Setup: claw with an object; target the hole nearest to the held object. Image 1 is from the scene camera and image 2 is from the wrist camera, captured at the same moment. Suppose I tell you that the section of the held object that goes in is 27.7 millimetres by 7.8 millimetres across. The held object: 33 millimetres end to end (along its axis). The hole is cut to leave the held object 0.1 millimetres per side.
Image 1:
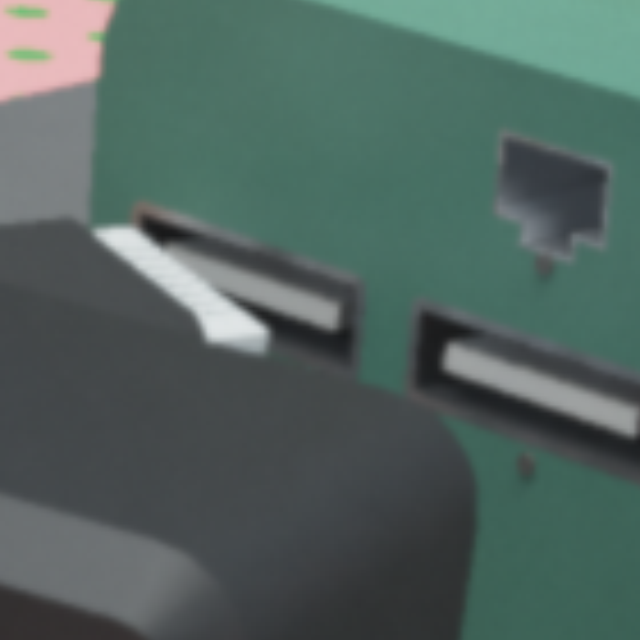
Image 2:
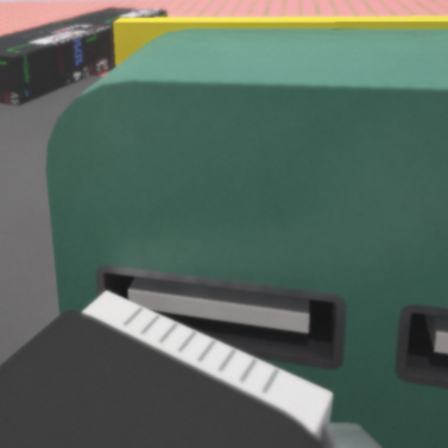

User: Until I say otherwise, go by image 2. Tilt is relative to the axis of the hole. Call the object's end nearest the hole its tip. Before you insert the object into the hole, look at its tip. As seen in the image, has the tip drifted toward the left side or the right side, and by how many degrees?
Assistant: The right side, 18 degrees
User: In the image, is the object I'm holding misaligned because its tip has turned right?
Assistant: Yes
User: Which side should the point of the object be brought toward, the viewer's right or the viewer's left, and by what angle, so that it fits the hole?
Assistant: The viewer's left, 18°
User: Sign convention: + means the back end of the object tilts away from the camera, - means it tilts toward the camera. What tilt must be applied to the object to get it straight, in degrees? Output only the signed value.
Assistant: -5
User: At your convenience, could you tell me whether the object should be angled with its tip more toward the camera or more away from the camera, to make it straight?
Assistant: Away
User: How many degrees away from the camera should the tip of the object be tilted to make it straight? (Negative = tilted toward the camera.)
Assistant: 5°
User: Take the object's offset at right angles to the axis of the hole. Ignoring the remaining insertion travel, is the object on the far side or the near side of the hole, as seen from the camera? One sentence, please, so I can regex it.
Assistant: It is on the far side.
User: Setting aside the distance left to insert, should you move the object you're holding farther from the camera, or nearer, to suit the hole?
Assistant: Nearer
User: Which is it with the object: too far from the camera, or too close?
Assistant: Too far from the camera, 1 mm.
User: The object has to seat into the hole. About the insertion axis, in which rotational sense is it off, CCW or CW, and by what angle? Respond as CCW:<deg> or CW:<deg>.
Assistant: CW:3
